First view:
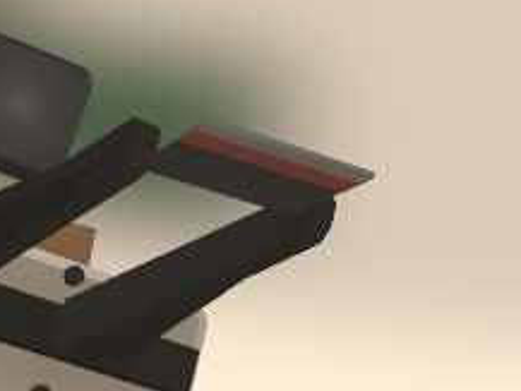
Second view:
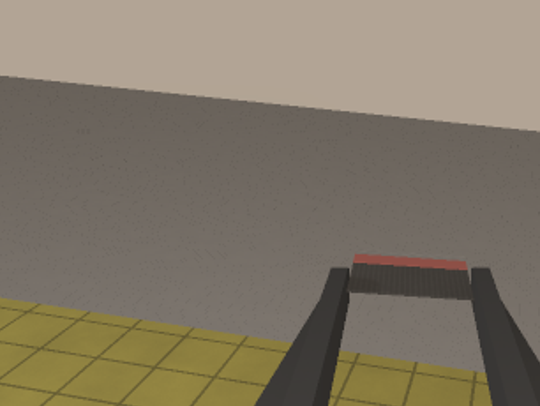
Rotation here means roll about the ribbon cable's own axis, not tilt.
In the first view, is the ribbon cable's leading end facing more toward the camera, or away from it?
Toward
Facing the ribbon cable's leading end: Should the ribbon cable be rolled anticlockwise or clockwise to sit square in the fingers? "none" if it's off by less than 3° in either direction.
Clockwise
